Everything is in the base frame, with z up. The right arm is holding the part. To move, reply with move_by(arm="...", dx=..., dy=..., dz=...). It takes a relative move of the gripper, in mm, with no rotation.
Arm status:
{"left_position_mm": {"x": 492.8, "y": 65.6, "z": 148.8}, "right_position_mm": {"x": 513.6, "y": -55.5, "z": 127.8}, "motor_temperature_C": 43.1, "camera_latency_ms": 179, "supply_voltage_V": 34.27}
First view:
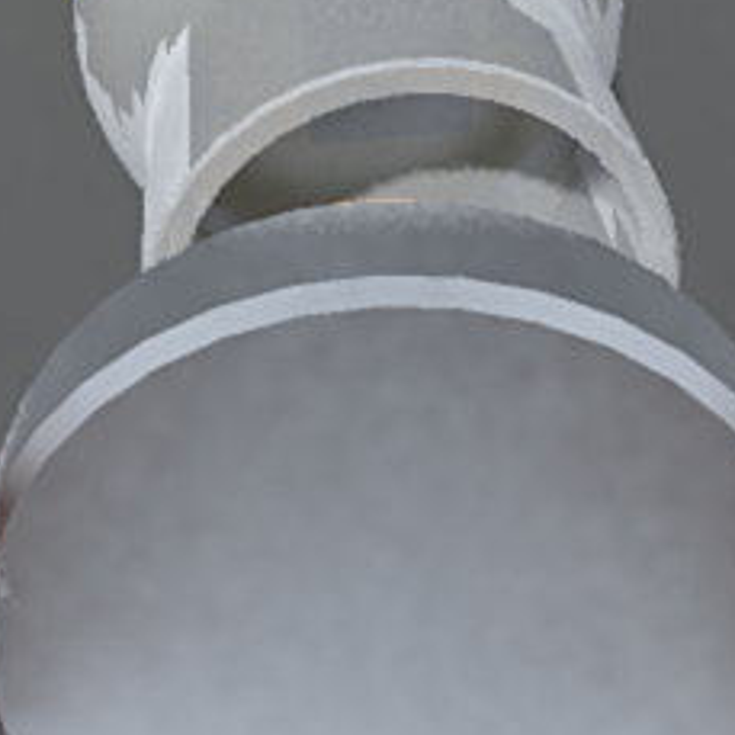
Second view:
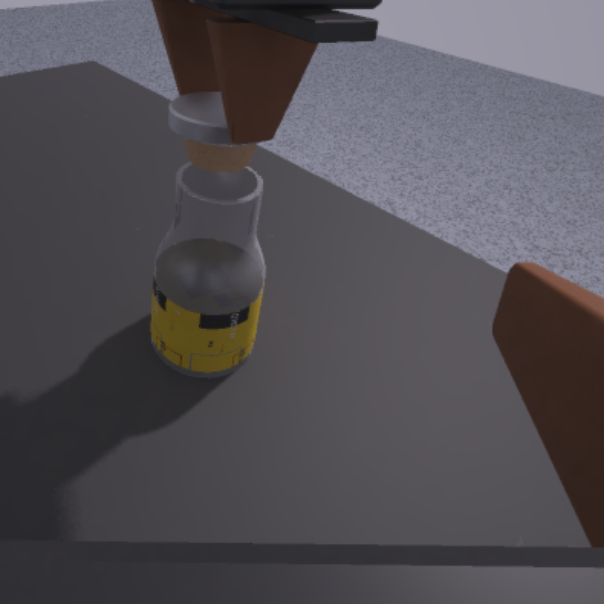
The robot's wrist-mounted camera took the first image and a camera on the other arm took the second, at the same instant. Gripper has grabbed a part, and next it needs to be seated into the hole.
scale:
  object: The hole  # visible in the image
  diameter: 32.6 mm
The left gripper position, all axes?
{"x": 492.8, "y": 65.6, "z": 148.8}

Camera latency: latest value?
179 ms
